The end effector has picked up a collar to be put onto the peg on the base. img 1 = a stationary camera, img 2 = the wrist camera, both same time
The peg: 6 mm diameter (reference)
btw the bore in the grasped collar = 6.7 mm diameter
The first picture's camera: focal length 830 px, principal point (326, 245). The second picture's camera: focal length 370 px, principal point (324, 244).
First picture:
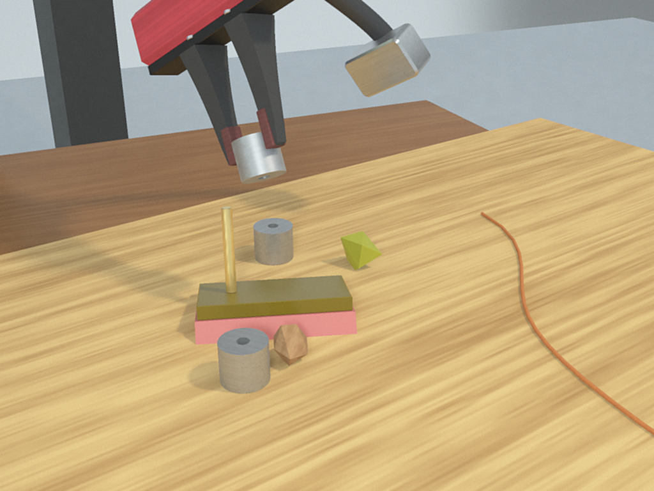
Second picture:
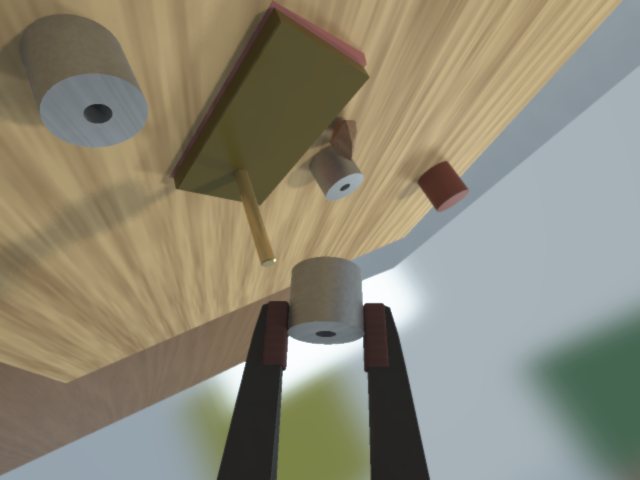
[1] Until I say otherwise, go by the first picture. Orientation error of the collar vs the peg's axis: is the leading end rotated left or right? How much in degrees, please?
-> 11° right
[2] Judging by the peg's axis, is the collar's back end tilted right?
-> No
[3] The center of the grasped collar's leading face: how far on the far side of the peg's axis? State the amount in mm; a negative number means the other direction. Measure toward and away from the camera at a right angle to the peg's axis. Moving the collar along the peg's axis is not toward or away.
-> -5.8
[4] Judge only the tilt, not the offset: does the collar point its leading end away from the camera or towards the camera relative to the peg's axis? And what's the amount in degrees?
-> 17° towards
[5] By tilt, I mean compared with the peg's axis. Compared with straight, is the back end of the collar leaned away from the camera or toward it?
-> Away from the camera
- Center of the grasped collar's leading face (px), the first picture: (264, 177)
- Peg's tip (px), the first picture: (226, 207)
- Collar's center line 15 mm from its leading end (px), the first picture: (257, 150)
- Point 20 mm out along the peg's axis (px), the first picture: (224, 170)
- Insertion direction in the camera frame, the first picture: [0.03, 0.97, 0.23]
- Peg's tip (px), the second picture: (268, 263)
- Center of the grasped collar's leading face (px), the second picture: (326, 273)
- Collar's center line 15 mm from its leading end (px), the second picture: (326, 313)
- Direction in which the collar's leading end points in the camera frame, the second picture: [0.02, -0.86, 0.51]
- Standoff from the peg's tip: 16.3 mm
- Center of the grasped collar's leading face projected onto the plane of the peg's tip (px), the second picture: (312, 235)
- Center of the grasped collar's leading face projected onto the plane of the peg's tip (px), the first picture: (265, 207)
